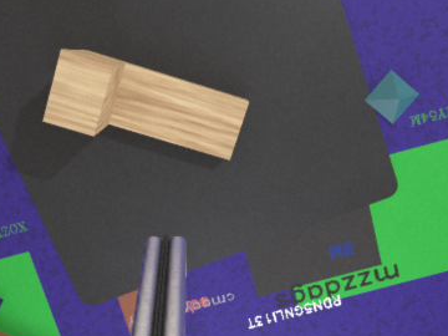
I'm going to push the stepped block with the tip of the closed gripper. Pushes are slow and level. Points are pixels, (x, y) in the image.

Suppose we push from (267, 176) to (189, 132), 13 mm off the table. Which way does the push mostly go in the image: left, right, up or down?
left

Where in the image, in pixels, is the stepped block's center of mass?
(130, 99)

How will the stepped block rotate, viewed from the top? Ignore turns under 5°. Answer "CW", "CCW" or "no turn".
no turn
